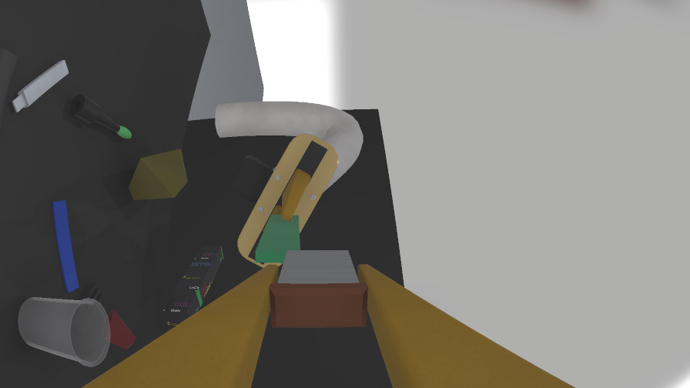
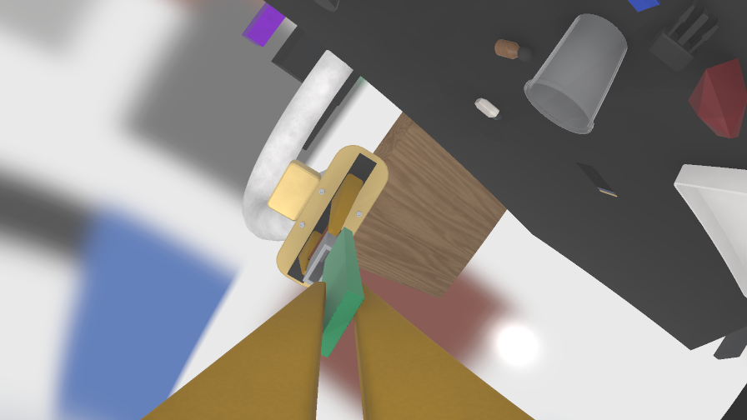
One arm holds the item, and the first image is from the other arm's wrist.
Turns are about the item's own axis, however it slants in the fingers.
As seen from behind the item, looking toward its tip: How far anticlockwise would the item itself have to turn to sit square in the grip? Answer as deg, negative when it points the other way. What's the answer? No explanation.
+28
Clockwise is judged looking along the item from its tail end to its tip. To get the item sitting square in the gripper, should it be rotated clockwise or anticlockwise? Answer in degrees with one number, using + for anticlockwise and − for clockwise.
+28
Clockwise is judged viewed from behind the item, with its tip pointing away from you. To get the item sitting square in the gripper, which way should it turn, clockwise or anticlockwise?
Anticlockwise
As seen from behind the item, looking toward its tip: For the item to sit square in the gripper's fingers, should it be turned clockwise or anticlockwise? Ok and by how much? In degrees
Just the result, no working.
Anticlockwise, 28 degrees
